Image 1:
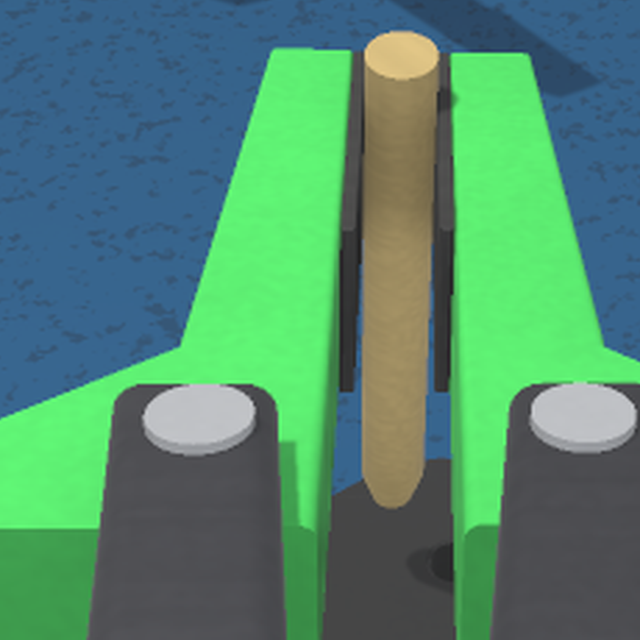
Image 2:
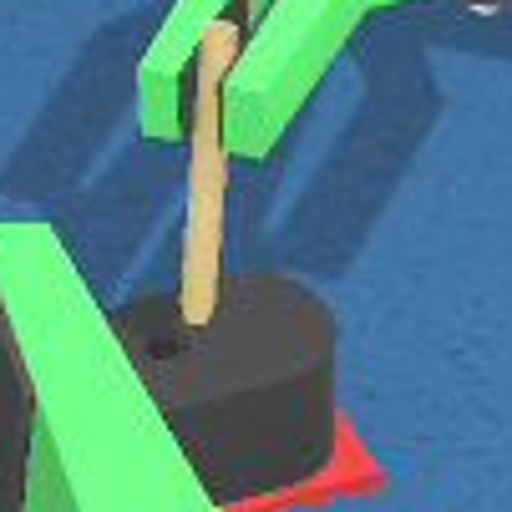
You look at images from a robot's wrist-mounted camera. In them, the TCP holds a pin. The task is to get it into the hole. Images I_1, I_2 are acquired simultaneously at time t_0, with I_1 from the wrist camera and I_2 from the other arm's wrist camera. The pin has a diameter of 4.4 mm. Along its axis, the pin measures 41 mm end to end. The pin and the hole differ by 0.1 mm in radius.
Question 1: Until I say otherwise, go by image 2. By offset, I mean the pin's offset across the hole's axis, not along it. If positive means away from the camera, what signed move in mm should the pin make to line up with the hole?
+1.9 mm
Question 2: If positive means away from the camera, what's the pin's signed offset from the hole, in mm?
-1.9 mm
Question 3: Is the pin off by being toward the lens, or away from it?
Toward the lens, 1.9 mm.
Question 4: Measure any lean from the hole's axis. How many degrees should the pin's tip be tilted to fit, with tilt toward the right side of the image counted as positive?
7°
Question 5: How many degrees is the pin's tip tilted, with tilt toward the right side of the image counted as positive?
-7°
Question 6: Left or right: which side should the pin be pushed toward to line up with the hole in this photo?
left
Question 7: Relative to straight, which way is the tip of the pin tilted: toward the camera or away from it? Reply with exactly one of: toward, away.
toward
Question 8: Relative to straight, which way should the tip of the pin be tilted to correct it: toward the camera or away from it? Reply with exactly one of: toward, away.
away
